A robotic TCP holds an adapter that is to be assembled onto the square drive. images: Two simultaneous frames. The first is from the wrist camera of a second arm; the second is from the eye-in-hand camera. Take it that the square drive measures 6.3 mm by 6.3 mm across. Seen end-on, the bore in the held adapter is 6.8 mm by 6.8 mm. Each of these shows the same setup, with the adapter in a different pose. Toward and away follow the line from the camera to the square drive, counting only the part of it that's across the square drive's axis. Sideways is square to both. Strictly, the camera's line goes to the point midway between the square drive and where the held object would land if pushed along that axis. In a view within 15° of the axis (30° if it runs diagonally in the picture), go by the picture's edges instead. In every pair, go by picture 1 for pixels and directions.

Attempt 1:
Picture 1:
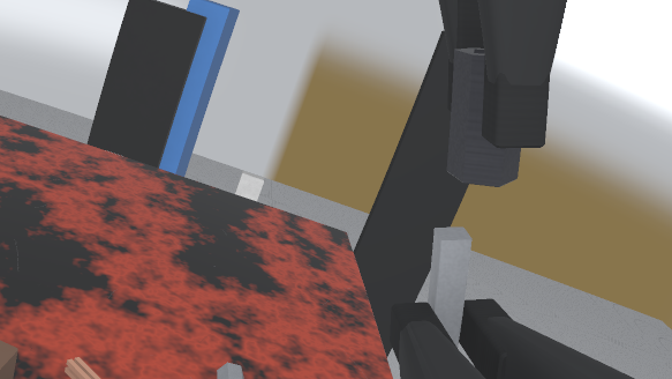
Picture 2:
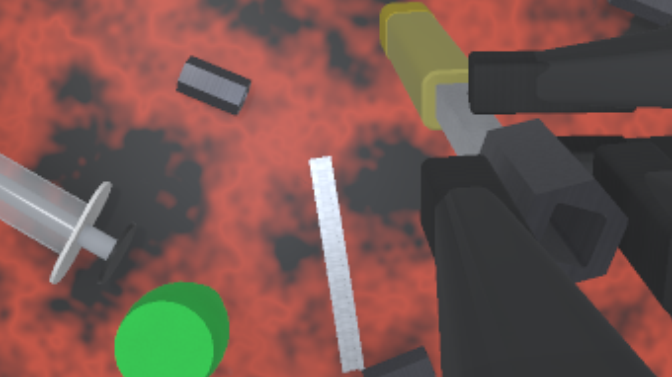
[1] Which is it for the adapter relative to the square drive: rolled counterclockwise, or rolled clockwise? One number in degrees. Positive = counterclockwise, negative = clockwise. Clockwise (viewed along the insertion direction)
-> -20
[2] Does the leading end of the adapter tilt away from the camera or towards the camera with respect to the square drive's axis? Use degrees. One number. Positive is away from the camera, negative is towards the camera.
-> 0
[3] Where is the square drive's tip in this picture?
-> [452, 233]
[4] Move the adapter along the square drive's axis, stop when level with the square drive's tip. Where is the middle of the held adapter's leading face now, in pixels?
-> [476, 232]

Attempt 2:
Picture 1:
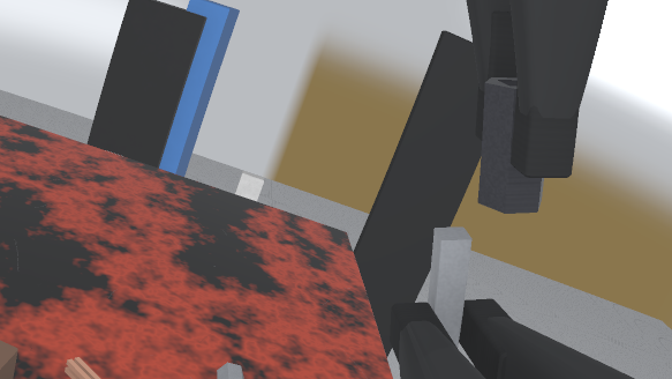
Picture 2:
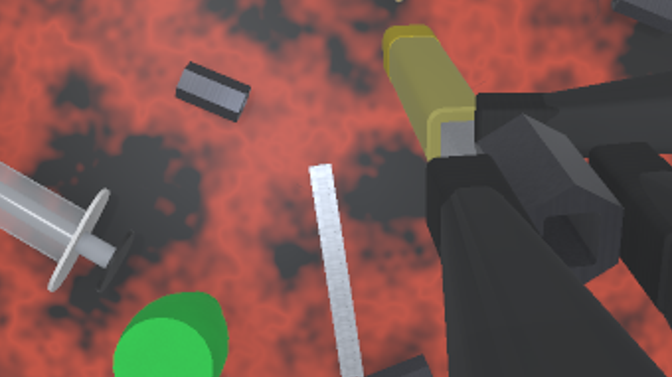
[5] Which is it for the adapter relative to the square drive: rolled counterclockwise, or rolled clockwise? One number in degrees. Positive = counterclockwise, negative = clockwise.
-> 1
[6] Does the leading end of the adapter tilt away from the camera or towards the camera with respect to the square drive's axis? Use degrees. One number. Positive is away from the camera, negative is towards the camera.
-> 0
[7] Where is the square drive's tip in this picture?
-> [452, 233]
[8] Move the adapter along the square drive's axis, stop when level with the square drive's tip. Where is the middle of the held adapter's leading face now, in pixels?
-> [506, 231]

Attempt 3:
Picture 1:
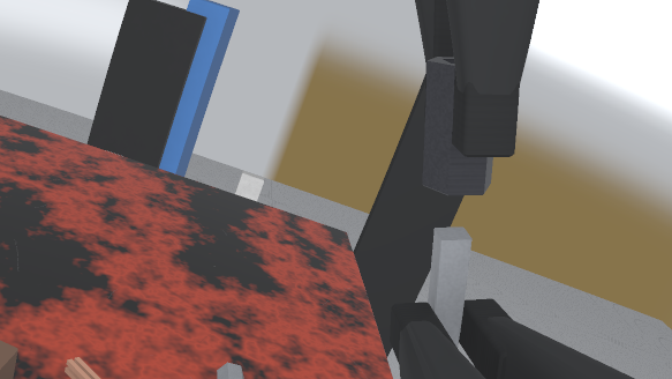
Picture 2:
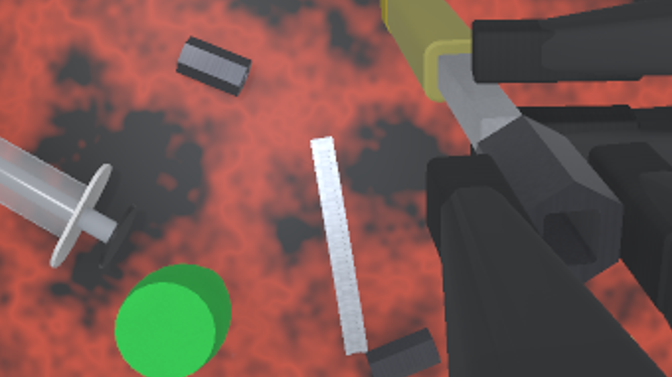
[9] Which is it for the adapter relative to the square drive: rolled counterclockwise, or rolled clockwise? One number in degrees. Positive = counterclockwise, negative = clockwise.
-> 0
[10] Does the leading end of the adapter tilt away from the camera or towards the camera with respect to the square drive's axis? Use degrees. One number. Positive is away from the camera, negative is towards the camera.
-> 0
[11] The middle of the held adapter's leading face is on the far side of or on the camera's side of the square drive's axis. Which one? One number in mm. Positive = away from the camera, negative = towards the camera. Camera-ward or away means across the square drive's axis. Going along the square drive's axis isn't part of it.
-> 0
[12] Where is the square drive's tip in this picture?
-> [452, 233]
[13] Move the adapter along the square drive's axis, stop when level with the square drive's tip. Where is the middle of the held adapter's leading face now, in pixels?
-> [452, 233]

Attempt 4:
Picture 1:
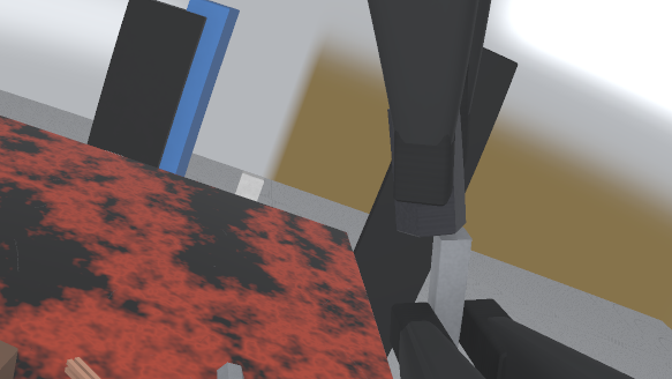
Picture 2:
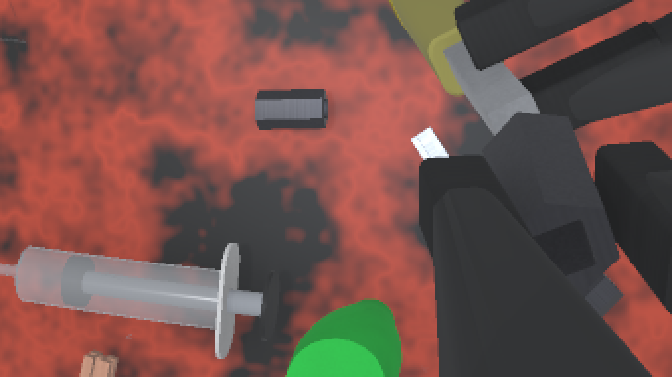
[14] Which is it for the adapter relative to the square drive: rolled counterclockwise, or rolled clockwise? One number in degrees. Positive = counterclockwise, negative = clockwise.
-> -3
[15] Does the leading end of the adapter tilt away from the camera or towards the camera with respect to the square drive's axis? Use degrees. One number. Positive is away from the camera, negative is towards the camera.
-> -7
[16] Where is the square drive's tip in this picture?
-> [452, 233]
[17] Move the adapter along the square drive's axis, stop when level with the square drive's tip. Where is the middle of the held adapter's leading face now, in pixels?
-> [431, 234]
